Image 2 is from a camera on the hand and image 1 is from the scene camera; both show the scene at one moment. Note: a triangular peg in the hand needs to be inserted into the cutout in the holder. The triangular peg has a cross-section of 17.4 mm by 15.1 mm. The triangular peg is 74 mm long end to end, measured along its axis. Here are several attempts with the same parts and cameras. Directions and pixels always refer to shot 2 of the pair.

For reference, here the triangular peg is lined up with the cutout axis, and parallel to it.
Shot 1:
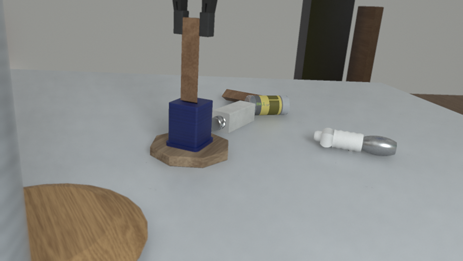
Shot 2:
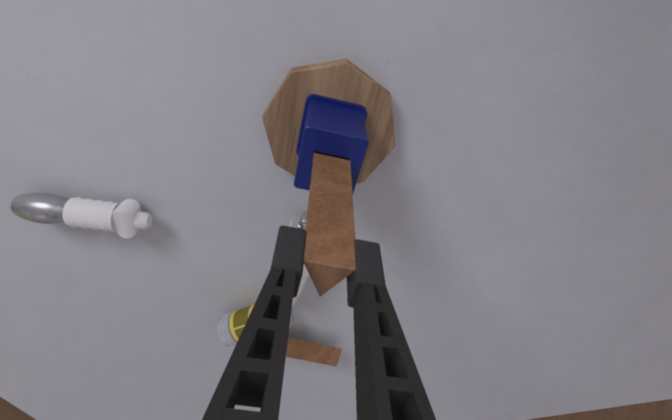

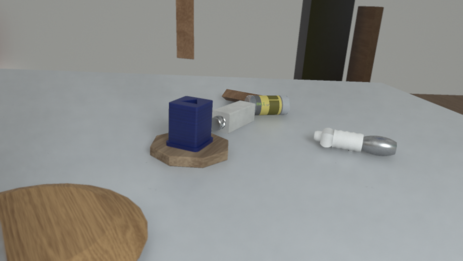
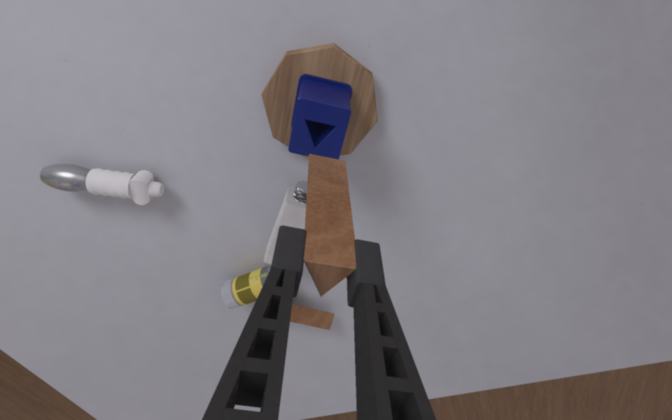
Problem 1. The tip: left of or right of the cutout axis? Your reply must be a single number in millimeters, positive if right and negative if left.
4.6

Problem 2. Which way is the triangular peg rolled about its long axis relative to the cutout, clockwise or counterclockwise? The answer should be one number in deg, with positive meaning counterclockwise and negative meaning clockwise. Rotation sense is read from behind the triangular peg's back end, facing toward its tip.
0

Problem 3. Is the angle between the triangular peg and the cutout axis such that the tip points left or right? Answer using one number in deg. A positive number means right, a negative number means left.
-2

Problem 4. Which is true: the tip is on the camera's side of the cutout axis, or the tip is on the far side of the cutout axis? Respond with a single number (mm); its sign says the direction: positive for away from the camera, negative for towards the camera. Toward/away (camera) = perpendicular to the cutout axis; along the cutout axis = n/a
0.6
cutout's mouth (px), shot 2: (318, 131)
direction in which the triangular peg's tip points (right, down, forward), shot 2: [-0.03, -0.56, 0.83]

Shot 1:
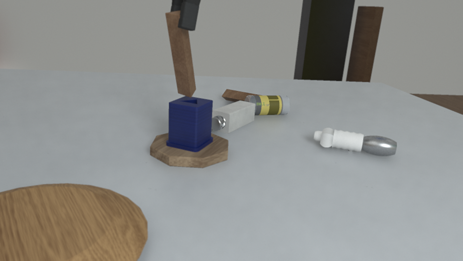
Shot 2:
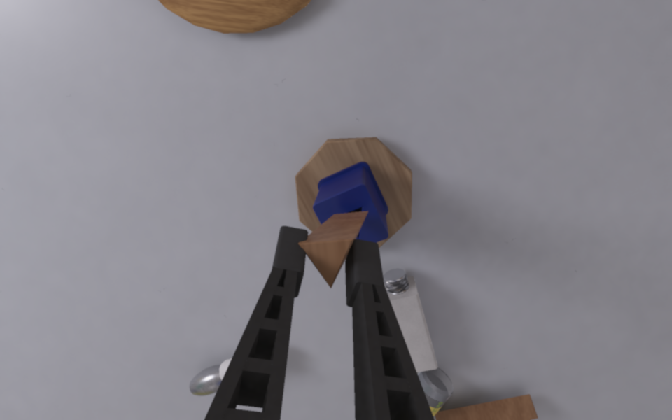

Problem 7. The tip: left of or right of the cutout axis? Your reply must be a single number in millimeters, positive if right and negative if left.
0.8

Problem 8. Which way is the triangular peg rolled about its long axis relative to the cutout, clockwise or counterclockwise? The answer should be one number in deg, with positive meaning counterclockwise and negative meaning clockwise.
-18

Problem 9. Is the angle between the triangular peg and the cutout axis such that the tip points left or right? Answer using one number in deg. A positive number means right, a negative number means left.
5

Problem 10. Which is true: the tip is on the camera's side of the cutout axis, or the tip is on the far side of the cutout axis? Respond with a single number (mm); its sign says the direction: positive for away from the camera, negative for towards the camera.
-2.9
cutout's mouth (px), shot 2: (350, 221)
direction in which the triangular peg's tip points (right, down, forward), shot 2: [0.15, -0.11, 0.98]

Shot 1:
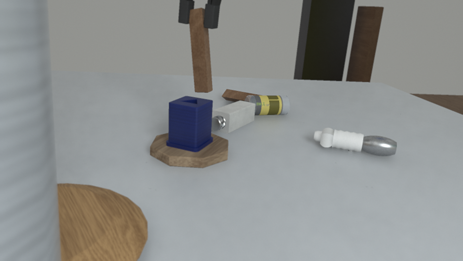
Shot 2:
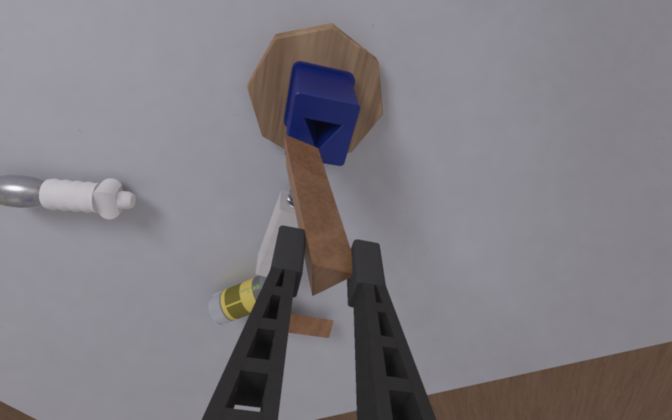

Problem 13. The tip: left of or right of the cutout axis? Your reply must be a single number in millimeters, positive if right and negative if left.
-11.9

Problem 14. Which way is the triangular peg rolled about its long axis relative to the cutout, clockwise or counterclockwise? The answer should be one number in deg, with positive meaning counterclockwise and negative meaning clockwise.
-18

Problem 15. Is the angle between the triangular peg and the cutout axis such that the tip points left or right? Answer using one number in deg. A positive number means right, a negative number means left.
-8

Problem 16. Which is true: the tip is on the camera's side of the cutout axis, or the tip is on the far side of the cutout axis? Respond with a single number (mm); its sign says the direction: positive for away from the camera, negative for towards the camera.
3.9
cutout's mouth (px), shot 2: (321, 132)
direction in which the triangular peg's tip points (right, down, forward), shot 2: [-0.21, -0.67, 0.71]

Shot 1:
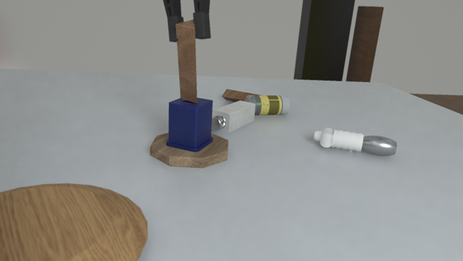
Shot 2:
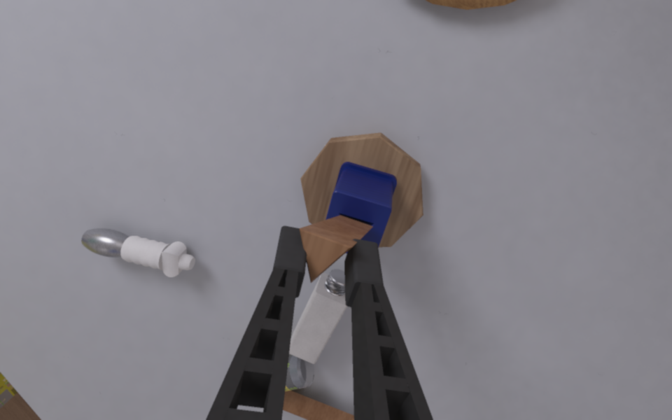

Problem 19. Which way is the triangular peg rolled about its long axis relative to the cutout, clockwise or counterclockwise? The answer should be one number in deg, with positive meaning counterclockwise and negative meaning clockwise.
0

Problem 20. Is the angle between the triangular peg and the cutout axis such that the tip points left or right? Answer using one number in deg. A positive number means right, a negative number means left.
6

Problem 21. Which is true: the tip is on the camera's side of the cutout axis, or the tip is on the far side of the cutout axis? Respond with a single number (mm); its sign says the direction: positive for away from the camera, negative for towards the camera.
0.0
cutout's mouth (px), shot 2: (354, 227)
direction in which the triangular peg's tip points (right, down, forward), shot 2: [0.19, -0.04, 0.98]

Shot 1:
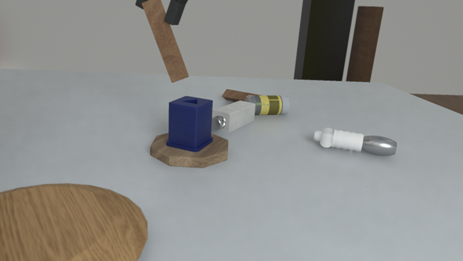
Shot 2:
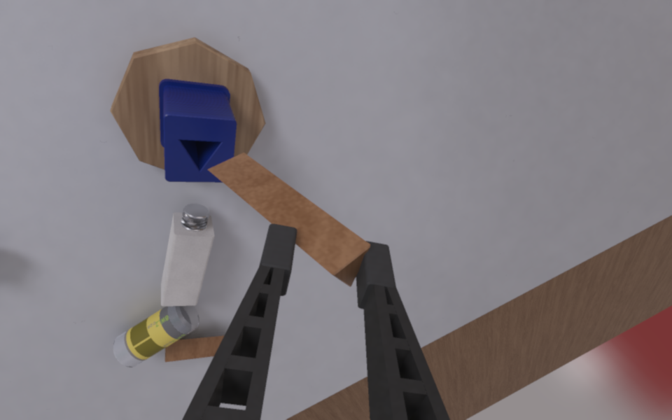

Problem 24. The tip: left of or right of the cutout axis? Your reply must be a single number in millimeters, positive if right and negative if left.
9.7

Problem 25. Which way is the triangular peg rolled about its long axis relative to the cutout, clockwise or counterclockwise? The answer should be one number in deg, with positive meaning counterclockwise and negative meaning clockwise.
16

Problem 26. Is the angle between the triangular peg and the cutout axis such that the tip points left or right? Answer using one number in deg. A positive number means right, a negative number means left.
-24

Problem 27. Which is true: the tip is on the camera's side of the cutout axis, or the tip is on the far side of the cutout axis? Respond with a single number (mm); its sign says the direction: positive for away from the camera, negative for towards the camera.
0.3
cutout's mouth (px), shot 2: (200, 151)
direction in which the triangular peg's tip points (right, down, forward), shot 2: [-0.70, -0.49, 0.52]
